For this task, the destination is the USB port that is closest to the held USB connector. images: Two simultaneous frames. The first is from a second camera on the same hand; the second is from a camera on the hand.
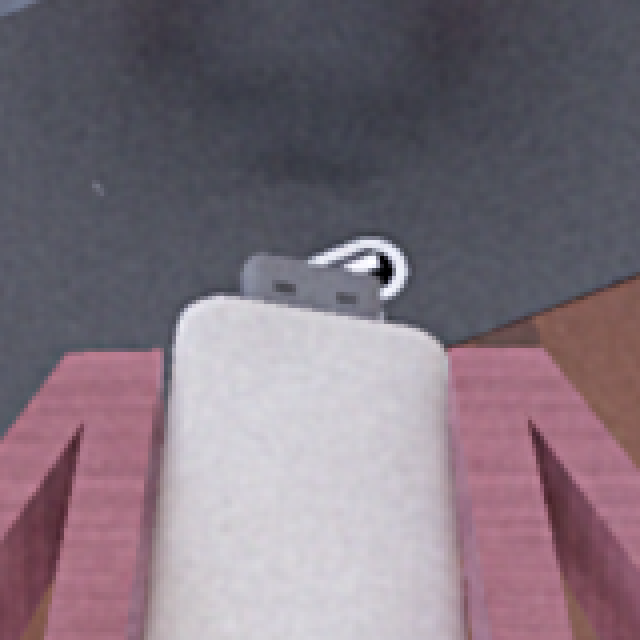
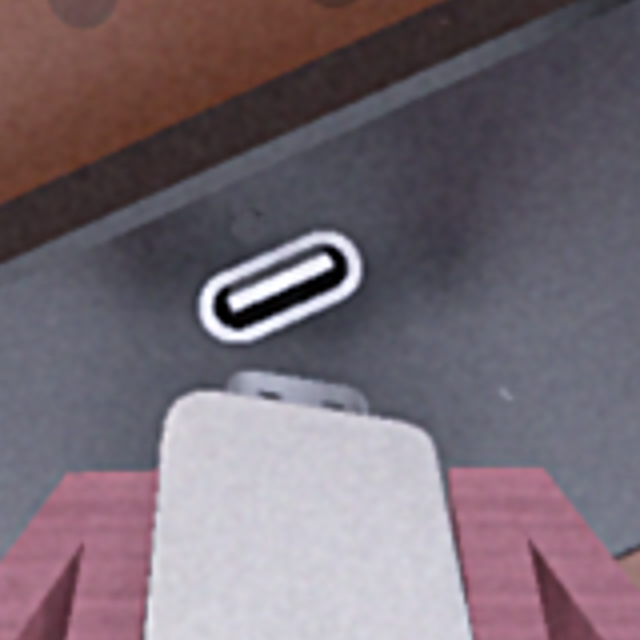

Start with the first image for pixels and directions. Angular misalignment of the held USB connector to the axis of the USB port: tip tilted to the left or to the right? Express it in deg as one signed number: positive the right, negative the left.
1

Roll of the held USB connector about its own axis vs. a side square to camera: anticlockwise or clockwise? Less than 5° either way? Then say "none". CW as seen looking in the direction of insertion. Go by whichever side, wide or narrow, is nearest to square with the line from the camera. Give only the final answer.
clockwise

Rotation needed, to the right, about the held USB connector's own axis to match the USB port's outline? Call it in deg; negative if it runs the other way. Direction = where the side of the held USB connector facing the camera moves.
-36

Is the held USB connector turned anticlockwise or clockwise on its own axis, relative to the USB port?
clockwise

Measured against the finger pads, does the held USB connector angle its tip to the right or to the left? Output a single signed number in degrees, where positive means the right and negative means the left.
1

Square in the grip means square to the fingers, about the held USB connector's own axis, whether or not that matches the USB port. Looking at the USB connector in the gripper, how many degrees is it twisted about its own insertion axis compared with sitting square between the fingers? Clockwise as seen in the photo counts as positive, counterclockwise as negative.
11°

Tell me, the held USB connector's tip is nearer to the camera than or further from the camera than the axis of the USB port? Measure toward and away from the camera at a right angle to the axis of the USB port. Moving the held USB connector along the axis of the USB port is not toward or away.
nearer

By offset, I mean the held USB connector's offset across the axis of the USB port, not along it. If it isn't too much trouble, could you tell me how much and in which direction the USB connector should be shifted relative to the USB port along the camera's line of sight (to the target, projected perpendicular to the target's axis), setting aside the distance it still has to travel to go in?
4.6 mm away from the camera
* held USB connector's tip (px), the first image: (312,278)
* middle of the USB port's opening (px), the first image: (326,286)
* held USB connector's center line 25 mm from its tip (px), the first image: (306,578)
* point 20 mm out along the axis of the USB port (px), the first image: (329,503)
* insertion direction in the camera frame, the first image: [0.01, -0.38, 0.92]
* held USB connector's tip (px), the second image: (296,396)
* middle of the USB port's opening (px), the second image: (280,287)
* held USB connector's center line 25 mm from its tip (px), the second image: (308,617)
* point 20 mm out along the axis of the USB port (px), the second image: (281,428)
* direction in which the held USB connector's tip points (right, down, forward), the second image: [-0.02, -0.21, 0.98]
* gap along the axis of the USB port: 5.8 mm
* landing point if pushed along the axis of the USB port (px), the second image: (295,357)
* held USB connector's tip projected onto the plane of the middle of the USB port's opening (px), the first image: (312,223)

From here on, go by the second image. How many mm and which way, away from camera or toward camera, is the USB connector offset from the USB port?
4.6 mm away from the camera.

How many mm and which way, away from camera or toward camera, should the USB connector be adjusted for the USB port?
4.6 mm toward the camera.
